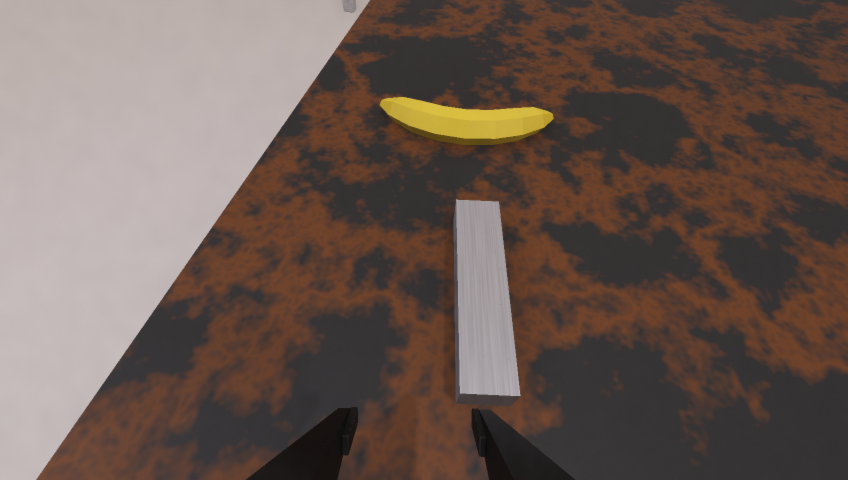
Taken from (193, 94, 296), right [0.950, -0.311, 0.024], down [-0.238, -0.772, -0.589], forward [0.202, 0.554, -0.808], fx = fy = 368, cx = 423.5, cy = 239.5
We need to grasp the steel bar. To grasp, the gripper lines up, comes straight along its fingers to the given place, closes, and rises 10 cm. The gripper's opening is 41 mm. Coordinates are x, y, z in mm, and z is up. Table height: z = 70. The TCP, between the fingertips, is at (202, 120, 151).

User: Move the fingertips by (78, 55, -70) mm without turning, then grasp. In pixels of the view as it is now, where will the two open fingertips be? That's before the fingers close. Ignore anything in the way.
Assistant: (473, 307) and (537, 309)

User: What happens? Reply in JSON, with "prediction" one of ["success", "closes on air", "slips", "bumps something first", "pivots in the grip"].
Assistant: {"prediction": "bumps something first"}

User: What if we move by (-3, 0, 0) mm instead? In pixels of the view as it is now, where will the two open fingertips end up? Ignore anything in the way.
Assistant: (349, 418) and (463, 419)

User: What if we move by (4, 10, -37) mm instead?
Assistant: (370, 406) and (460, 407)

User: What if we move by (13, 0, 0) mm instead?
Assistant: (393, 403) and (504, 404)
